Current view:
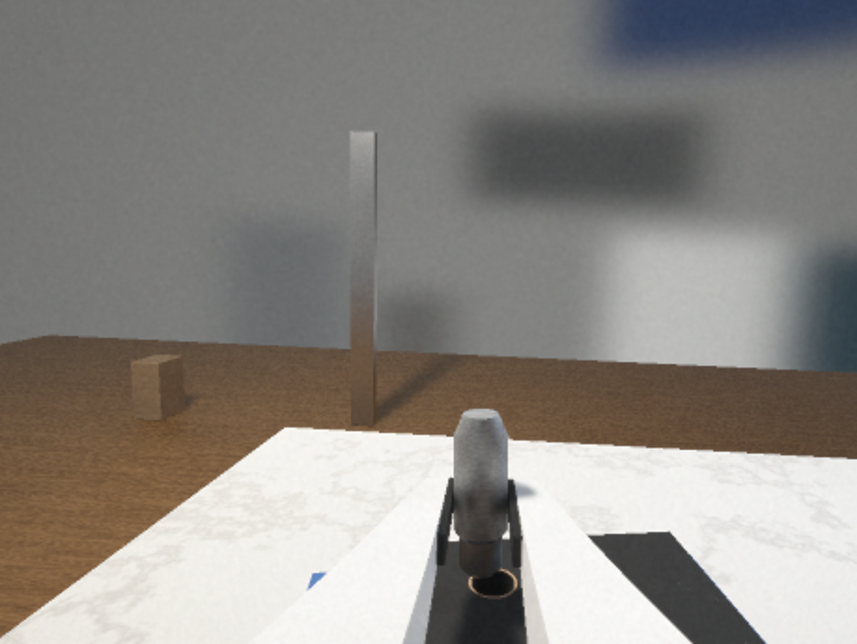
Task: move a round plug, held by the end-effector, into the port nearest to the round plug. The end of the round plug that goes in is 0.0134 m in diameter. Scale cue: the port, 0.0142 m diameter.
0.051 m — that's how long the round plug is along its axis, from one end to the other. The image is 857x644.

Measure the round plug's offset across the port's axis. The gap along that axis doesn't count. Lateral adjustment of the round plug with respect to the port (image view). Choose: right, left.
Right
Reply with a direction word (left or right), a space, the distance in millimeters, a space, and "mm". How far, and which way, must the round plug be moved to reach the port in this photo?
right 4.0 mm
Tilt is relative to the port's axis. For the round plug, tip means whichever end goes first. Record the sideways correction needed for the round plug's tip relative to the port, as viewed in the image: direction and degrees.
Left, 2°
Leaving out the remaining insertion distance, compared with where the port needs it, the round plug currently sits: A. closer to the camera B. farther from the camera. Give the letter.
A
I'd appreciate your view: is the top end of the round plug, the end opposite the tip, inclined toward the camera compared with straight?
No
